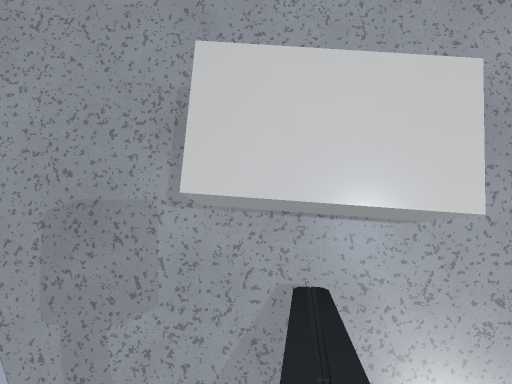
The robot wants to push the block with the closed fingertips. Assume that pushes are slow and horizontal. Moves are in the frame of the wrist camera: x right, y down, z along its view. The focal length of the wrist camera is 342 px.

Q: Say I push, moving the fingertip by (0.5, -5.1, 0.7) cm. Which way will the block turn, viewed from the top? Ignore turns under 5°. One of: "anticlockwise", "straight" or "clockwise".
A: straight

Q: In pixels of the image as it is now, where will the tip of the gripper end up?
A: (317, 165)

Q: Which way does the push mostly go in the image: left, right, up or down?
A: up

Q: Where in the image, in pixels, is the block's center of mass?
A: (322, 141)

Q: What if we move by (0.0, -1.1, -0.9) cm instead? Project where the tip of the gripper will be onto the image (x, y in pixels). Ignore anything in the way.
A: (313, 269)

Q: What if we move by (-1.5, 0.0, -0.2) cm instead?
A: (272, 293)
